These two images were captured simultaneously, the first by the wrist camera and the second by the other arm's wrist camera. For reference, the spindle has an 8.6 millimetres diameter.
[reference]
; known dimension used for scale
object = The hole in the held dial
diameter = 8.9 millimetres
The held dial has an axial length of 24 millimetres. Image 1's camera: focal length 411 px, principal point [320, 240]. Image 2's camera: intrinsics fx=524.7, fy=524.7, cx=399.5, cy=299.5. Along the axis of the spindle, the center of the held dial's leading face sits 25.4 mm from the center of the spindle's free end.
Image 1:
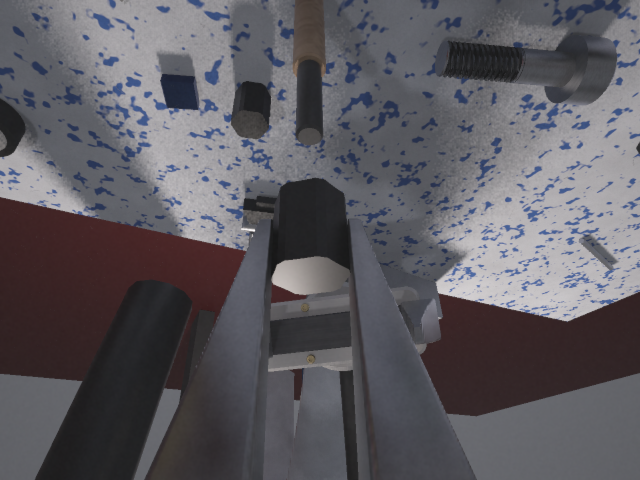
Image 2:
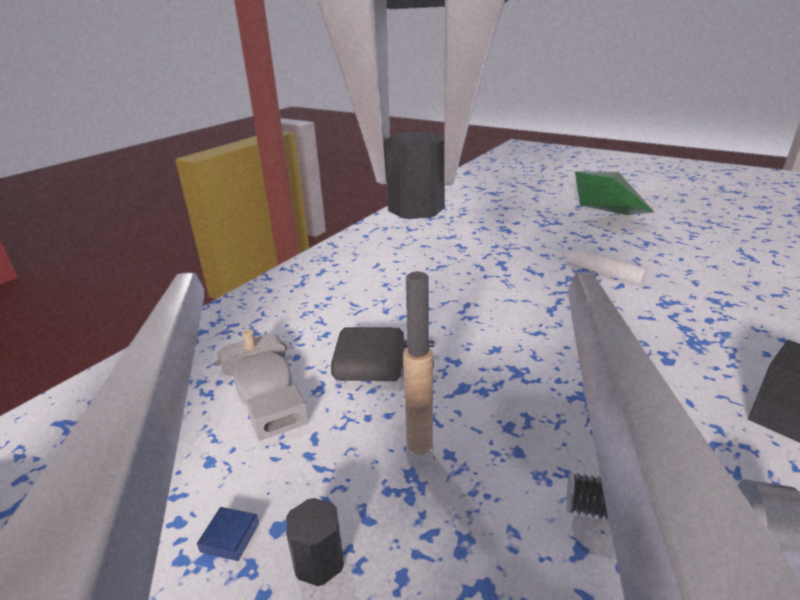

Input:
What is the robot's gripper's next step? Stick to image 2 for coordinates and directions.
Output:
It's lined up and straight, so guide it straight on.

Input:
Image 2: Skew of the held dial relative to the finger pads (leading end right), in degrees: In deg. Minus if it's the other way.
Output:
0

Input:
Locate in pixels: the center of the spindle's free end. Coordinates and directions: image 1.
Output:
[309, 136]

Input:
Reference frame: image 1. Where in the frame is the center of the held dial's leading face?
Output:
[309, 200]

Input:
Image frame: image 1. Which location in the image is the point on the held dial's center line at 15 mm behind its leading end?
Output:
[310, 246]

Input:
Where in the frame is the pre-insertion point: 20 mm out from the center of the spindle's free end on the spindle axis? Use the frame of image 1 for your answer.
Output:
[309, 186]

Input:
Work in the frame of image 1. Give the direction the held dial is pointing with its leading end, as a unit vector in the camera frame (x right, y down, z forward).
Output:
[-0.02, -0.83, 0.55]

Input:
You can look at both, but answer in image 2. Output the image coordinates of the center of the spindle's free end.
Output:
[417, 275]

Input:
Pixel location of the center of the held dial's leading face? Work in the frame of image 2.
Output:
[416, 209]

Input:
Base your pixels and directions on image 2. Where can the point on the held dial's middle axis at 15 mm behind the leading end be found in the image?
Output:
[415, 165]

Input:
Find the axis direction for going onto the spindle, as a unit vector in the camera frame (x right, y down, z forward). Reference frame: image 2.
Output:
[0.03, 0.86, 0.50]

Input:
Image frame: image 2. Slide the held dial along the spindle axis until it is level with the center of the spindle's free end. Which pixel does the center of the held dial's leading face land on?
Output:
[417, 275]

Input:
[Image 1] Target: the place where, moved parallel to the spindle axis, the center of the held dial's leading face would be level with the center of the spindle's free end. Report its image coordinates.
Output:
[309, 136]
